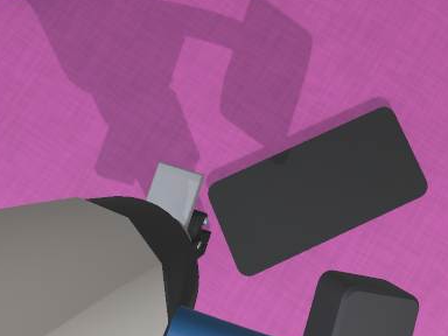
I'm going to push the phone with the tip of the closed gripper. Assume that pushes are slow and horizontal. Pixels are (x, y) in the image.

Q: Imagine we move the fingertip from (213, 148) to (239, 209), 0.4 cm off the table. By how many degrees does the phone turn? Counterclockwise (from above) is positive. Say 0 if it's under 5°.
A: 19
